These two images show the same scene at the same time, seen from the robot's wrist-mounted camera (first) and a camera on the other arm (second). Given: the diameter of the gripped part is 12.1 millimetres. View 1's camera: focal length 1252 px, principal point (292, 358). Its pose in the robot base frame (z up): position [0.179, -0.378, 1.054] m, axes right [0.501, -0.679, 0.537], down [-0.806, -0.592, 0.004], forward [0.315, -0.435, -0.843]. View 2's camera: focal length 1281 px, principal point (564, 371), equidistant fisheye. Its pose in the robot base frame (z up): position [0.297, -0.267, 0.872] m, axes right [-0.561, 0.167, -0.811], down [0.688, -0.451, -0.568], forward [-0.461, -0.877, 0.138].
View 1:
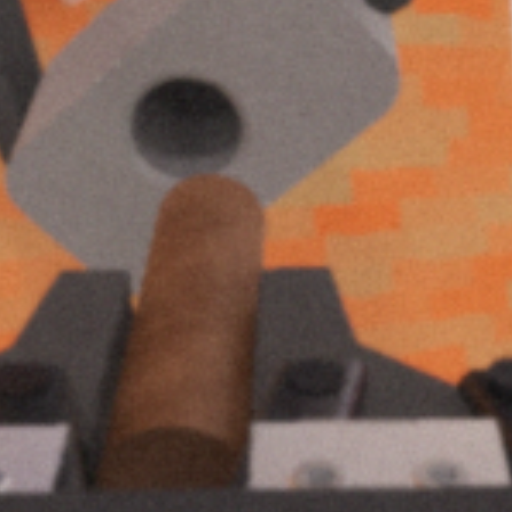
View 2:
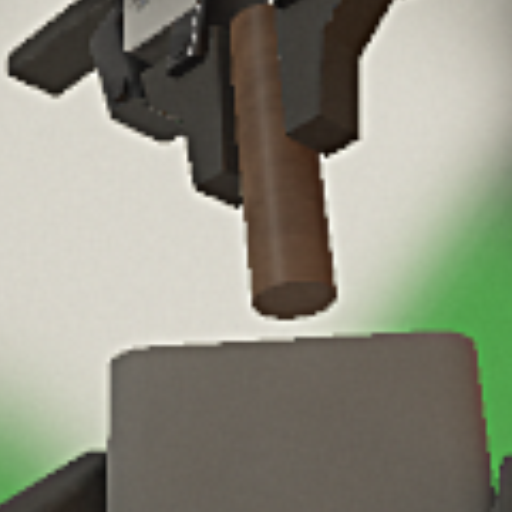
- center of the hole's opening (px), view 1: (185, 134)
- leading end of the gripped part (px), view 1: (211, 224)
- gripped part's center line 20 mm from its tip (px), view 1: (199, 311)
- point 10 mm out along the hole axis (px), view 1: (179, 174)
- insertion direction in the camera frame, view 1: [0.00, -0.60, 0.80]
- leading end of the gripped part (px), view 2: (294, 300)
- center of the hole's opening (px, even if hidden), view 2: (301, 380)
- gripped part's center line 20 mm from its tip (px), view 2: (281, 179)
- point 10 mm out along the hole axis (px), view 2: (298, 313)
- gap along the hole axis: 15.0 mm
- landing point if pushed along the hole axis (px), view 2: (299, 397)
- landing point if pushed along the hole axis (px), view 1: (218, 161)
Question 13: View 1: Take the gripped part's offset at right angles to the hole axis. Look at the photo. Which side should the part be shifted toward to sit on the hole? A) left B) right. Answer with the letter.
A
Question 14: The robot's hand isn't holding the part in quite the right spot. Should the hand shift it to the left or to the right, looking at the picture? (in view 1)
It should shift it to the left.
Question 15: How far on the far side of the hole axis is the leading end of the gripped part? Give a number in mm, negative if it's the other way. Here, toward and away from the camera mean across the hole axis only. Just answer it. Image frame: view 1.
2.9
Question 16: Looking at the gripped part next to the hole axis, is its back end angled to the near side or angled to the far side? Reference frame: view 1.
near side
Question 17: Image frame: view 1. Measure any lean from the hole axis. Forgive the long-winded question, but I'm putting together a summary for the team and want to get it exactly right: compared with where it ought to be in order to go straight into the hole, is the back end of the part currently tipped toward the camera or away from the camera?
Toward
